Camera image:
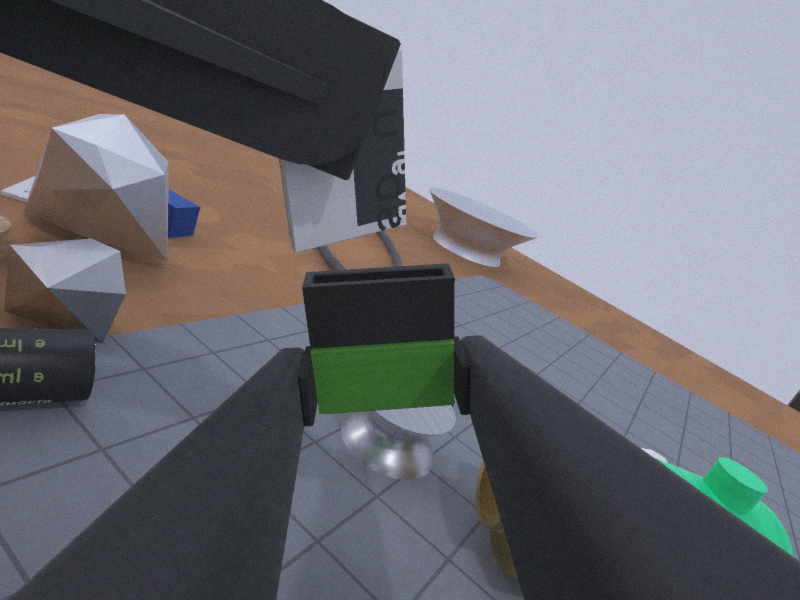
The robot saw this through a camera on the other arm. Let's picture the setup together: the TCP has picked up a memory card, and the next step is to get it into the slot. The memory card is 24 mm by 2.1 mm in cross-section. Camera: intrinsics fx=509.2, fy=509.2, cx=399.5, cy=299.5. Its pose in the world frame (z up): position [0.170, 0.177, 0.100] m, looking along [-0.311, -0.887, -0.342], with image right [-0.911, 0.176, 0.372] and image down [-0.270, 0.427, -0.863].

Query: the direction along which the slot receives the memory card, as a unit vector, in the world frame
[-0.42, 0.00, -0.91]

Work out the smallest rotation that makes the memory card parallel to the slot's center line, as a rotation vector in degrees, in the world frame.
[2, 0, -1]

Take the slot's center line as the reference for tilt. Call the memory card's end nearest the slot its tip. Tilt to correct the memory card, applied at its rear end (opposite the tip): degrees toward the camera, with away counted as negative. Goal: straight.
-2°

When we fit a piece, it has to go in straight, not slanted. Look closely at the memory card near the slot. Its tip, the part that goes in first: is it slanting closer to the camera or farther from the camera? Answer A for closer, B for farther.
B

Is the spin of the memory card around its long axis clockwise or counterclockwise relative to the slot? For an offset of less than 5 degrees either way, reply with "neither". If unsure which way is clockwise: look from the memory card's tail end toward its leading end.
counterclockwise

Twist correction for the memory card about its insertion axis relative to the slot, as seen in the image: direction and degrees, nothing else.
clockwise 30°

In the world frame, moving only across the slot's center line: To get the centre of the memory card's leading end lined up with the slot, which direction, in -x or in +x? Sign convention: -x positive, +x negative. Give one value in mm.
4.2

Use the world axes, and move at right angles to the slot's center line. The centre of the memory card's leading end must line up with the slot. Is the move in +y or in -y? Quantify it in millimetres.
+y, 0.5 mm

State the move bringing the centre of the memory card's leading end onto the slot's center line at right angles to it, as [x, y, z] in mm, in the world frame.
[-4.2, 0.5, 1.9]

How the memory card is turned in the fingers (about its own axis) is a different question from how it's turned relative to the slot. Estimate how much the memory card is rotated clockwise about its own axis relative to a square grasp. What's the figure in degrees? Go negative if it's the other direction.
-30
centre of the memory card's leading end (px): (351, 236)
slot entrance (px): (378, 274)
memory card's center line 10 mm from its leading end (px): (347, 185)
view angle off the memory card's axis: 69 degrees
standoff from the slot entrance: 8.3 mm
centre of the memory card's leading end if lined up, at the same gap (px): (375, 235)
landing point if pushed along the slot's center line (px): (355, 276)
